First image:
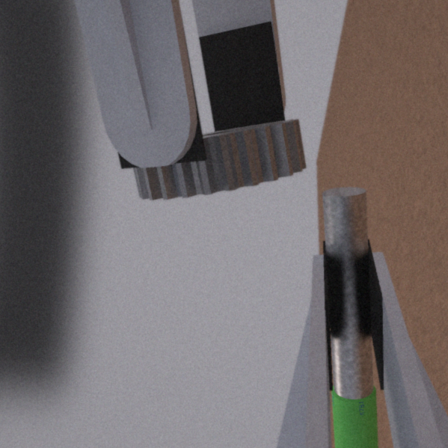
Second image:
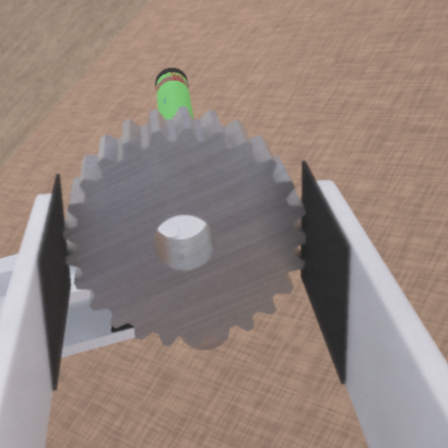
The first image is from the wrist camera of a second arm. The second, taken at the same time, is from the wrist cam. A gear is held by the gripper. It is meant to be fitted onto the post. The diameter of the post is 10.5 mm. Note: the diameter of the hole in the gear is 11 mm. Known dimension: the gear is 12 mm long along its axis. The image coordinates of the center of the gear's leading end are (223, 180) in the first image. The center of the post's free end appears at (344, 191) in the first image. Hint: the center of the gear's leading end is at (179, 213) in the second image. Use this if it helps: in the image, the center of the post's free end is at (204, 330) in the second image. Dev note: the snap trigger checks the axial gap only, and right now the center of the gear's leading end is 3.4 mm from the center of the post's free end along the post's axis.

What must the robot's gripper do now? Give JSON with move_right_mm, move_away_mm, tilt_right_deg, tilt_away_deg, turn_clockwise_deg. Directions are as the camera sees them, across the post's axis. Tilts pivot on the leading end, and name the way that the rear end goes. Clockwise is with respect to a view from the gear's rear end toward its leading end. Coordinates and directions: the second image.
{"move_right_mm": 2.0, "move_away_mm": 31.2, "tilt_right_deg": -1, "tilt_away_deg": 6, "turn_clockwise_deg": 0}
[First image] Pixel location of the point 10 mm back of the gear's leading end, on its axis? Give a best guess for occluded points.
(216, 142)
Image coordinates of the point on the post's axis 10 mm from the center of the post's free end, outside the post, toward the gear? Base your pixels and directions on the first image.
(342, 150)
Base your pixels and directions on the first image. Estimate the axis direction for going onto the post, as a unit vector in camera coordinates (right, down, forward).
[0.08, 0.97, 0.24]
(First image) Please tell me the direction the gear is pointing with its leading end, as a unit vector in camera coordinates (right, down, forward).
[0.17, 0.97, 0.19]
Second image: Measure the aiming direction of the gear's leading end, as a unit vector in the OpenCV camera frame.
[0.07, -0.33, 0.94]
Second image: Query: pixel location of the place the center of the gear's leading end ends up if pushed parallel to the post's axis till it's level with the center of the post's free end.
(178, 205)
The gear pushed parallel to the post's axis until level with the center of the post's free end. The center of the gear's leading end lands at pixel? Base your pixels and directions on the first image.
(225, 193)
